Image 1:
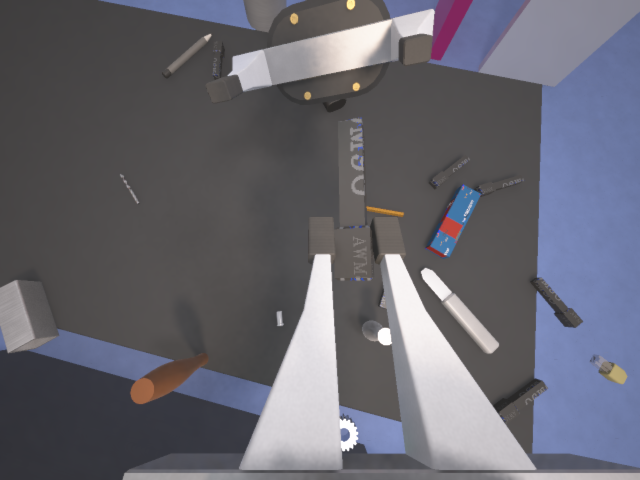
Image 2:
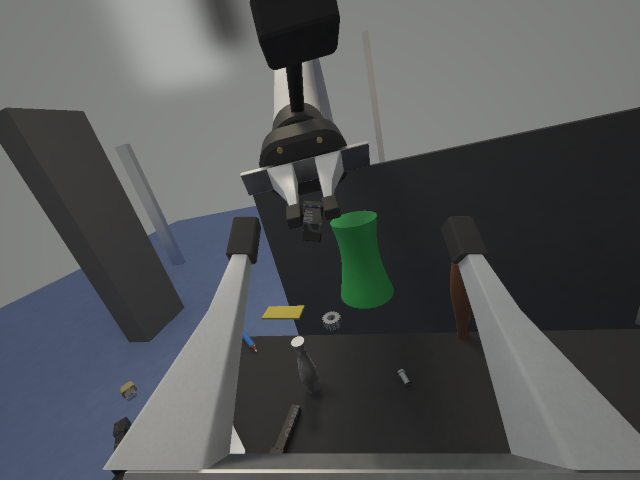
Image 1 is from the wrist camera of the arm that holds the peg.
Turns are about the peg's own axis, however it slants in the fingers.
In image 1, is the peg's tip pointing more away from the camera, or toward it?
Away
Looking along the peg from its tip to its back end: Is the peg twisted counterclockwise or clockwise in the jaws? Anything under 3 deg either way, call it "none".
Clockwise
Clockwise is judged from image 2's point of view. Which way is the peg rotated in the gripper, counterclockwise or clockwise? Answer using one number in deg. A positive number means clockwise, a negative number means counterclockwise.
18
